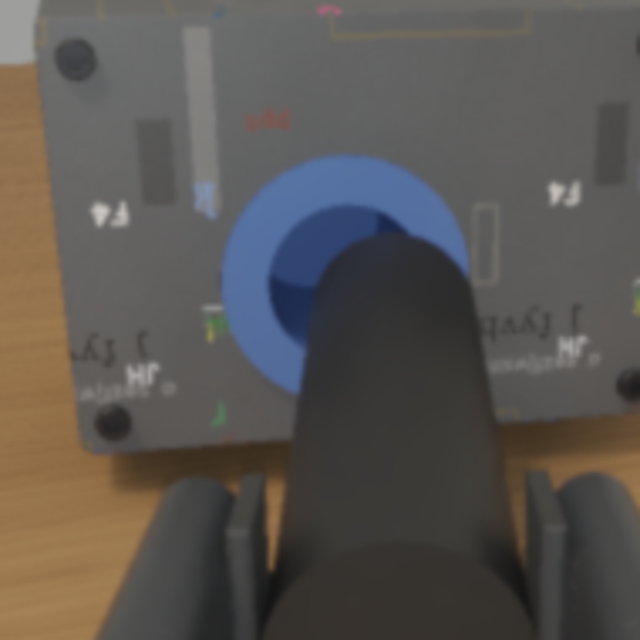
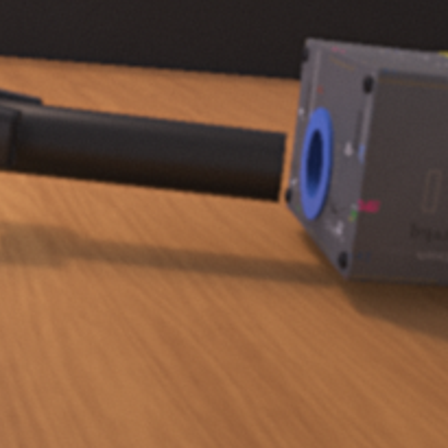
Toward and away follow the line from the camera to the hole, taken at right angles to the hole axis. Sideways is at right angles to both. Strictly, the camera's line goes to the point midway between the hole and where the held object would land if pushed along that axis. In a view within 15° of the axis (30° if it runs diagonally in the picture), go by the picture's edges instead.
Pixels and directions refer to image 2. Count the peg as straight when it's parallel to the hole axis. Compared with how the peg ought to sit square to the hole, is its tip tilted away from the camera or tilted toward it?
Toward it
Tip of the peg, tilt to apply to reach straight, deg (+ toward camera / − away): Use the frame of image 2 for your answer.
-10.3°
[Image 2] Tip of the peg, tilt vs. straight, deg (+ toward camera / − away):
10.3°
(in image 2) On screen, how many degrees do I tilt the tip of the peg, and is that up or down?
1.7°, up
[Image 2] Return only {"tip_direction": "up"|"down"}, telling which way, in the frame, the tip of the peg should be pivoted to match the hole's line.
{"tip_direction": "up"}
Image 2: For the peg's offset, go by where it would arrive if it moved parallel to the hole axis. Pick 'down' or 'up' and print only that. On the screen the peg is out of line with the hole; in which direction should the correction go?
up
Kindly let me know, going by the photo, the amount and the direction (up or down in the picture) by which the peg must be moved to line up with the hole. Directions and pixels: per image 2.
Up, 2.3 mm
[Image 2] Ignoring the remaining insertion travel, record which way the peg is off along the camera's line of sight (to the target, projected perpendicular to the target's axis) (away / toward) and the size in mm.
Toward, 4.6 mm
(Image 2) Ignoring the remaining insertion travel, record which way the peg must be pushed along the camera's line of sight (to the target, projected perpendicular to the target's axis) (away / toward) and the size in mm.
Away, 4.6 mm
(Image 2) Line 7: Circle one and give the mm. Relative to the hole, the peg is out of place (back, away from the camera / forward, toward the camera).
Forward, toward the camera, 4.6 mm
